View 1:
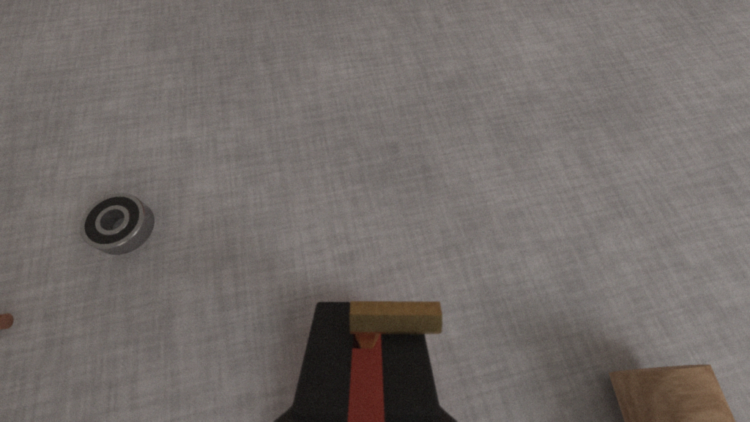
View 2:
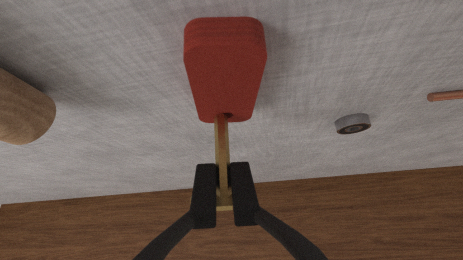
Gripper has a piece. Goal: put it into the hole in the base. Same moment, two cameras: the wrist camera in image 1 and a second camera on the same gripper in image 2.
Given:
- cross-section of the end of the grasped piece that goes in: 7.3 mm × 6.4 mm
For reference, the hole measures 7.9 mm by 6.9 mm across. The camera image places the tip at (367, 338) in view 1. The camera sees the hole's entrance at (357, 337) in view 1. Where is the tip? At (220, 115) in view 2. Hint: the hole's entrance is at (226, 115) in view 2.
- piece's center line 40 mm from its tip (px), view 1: (367, 320)
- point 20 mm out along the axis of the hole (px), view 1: (355, 330)
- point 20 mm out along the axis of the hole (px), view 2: (228, 150)
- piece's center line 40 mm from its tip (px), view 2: (223, 191)
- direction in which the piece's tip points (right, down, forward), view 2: [-0.06, -0.93, 0.36]
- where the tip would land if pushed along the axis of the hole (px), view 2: (220, 115)
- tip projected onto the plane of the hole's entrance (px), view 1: (367, 338)

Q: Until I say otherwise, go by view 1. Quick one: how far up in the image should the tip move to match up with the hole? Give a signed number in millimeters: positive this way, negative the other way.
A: +0.3
